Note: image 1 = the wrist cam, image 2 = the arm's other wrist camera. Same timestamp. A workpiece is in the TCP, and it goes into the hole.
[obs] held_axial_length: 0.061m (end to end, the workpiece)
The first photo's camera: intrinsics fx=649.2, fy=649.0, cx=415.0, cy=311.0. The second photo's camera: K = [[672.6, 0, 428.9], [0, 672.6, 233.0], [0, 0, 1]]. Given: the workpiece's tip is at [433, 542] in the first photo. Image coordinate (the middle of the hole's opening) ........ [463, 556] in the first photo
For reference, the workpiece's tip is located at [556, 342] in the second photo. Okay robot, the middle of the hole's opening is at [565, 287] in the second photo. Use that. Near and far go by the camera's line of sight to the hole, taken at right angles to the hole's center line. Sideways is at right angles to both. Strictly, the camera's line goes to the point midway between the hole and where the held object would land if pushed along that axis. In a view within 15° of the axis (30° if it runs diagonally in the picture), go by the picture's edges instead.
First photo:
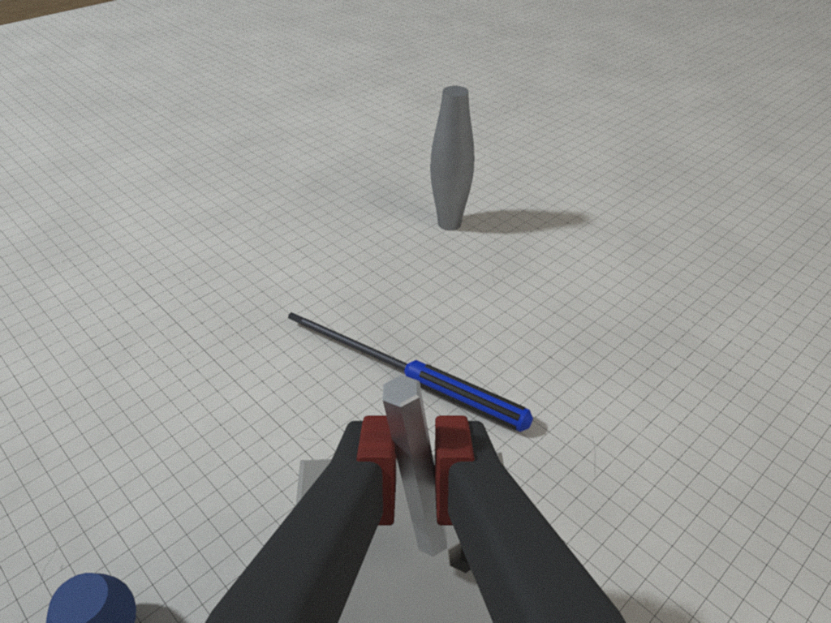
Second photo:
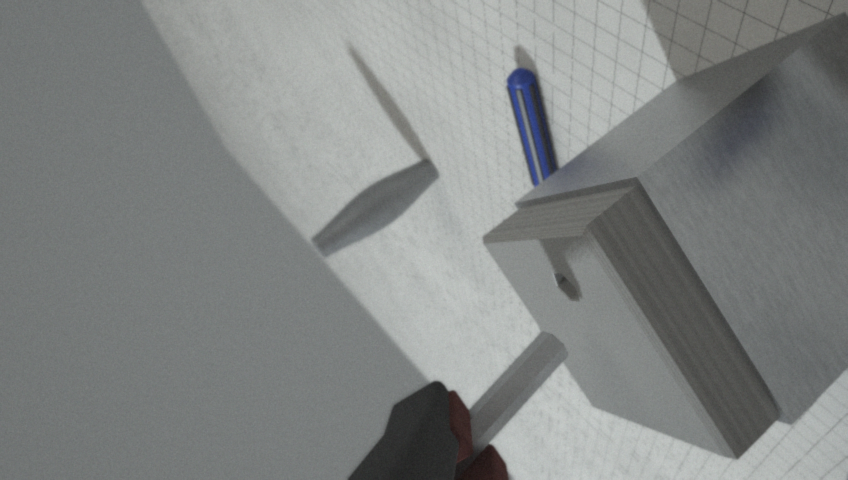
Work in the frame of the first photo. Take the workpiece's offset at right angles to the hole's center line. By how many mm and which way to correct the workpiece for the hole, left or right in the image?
8.4 mm right
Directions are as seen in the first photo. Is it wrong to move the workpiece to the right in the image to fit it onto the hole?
No
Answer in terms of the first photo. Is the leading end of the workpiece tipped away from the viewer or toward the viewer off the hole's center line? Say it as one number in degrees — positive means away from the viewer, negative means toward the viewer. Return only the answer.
1
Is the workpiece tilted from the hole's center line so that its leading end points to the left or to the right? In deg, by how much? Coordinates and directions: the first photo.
right, 7°
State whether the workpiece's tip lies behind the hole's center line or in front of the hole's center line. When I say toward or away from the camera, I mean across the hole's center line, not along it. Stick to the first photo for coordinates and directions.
in front
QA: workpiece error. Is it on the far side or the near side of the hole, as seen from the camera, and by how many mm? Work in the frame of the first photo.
Near side, 2.4 mm
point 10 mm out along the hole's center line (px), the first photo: [465, 537]
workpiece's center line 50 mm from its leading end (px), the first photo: [407, 422]
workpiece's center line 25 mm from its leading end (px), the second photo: [485, 418]
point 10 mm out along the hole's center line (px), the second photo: [535, 311]
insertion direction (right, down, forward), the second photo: [0.78, -0.57, 0.27]
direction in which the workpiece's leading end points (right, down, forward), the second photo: [0.70, -0.67, 0.24]
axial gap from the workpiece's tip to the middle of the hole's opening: 10.3 mm
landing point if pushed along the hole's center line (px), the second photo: [586, 316]
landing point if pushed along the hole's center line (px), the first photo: [432, 561]
